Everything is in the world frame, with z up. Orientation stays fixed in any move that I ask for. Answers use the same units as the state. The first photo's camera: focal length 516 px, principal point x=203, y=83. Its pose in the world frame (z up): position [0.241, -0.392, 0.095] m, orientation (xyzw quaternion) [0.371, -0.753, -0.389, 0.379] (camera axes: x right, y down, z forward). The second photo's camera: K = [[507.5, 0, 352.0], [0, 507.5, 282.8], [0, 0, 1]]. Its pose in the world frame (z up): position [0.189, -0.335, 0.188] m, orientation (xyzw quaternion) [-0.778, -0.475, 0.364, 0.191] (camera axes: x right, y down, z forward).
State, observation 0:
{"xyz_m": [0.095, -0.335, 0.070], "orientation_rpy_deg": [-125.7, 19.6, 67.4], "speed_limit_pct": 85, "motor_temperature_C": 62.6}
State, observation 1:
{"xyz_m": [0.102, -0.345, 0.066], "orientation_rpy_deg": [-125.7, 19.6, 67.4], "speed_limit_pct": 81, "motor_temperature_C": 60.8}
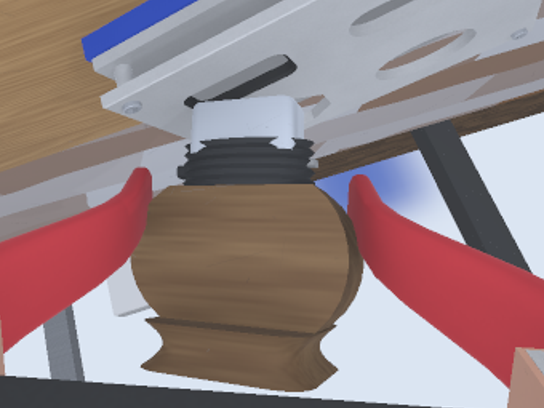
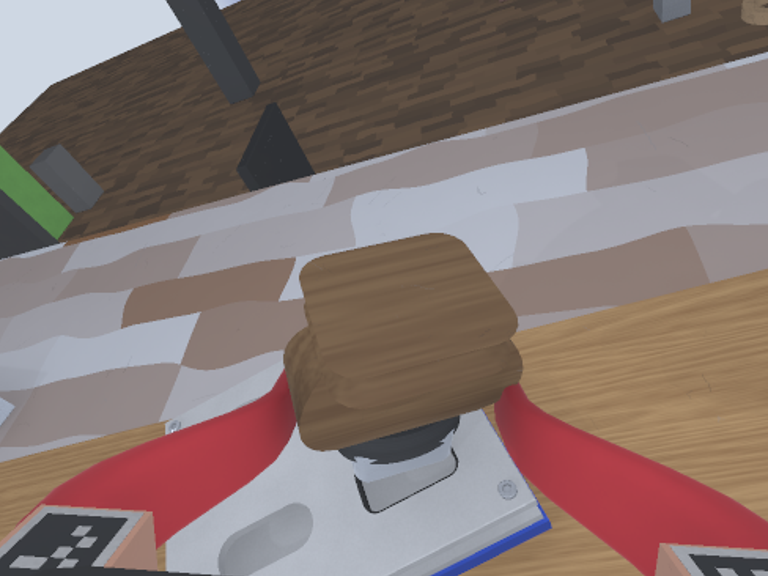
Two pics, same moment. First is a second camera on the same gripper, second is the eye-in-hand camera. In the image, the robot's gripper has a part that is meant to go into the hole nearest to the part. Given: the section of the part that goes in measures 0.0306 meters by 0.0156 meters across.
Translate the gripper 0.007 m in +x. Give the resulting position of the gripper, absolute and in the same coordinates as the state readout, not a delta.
[0.109, -0.345, 0.066]
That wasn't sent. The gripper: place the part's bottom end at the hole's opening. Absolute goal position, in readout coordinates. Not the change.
[0.106, -0.346, 0.061]
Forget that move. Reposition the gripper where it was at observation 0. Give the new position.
[0.095, -0.335, 0.070]
